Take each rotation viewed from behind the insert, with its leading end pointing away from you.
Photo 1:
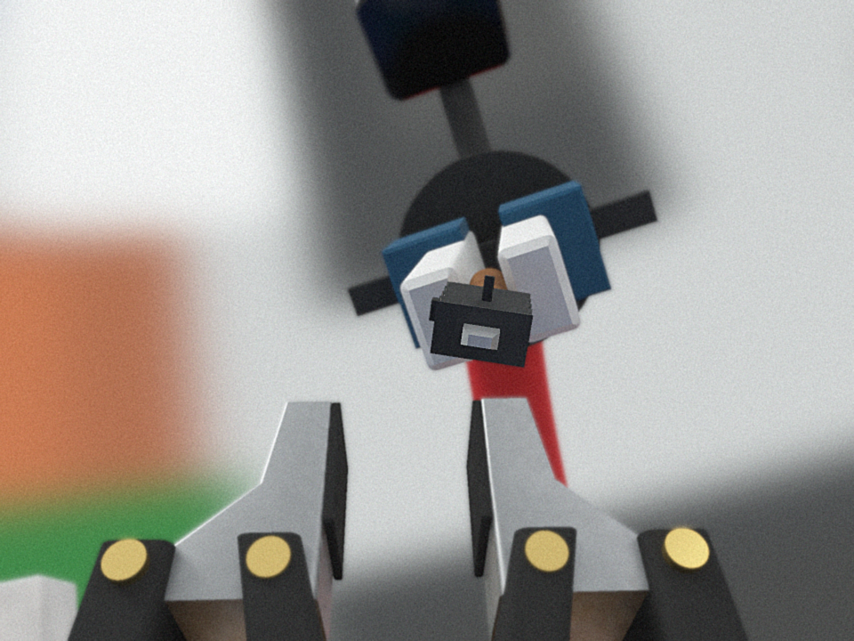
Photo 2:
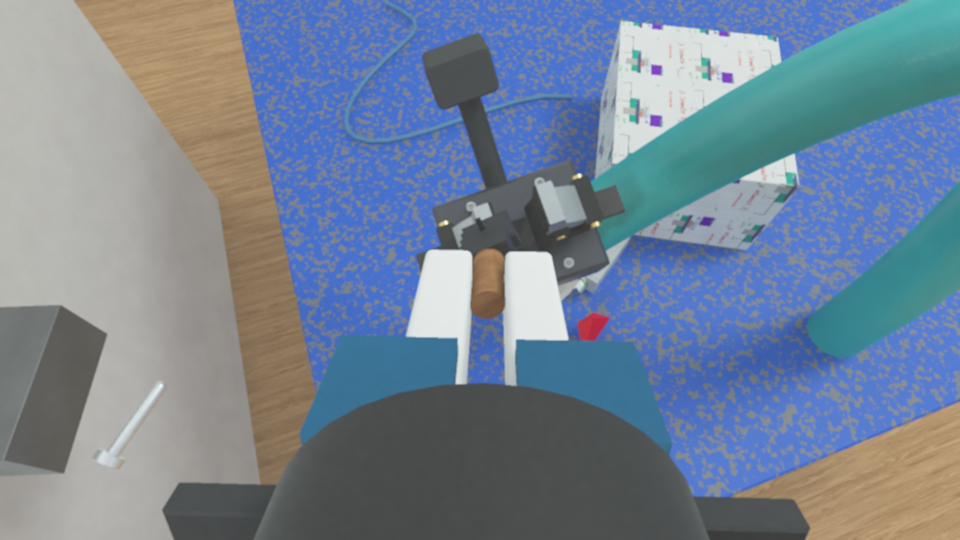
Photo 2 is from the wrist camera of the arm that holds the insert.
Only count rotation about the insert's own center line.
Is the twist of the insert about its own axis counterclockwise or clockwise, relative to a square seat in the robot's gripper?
counterclockwise
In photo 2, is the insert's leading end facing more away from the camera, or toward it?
away
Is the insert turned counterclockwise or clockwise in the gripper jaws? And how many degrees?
26 degrees counterclockwise
